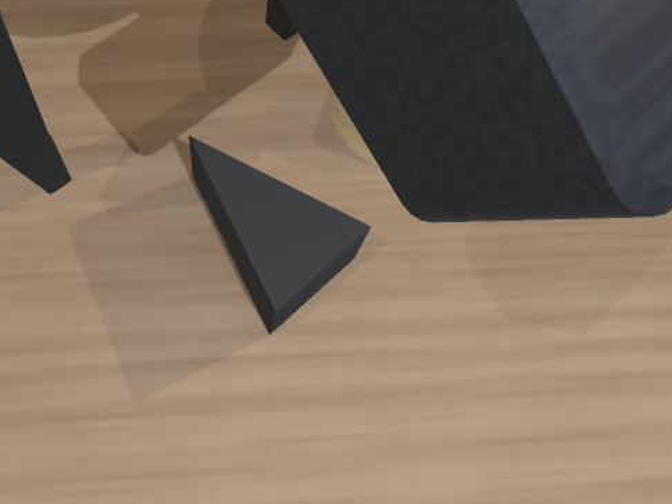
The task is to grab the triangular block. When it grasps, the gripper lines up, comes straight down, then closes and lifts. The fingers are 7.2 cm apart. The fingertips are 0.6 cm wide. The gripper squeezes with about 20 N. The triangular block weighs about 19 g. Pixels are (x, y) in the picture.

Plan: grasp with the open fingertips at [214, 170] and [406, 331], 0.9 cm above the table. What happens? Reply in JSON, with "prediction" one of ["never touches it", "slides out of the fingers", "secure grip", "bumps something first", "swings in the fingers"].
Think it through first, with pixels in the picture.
Way in: a finger hits the triangular block at [201, 153].
Answer: {"prediction": "bumps something first"}
